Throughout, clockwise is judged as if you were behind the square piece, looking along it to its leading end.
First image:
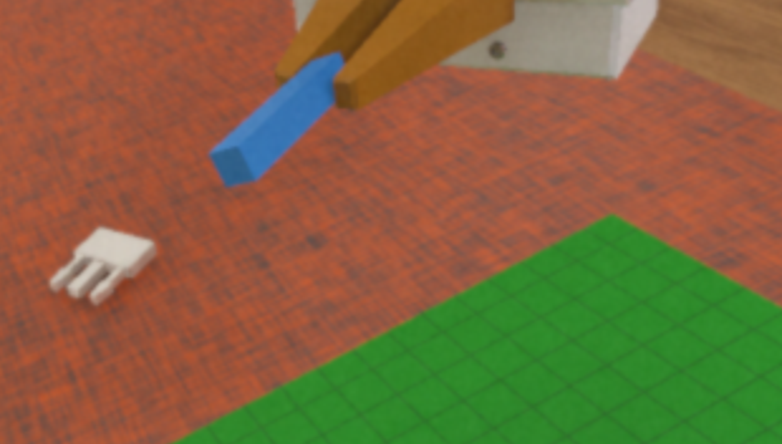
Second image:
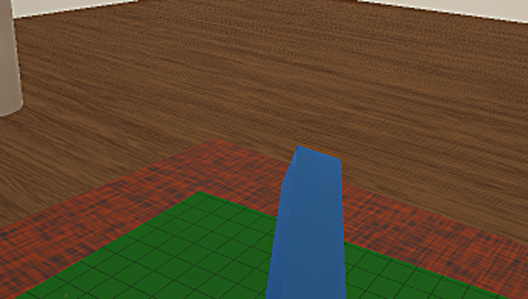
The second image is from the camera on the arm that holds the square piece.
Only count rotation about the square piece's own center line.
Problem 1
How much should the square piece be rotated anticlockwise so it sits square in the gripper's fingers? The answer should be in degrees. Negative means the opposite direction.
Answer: +21
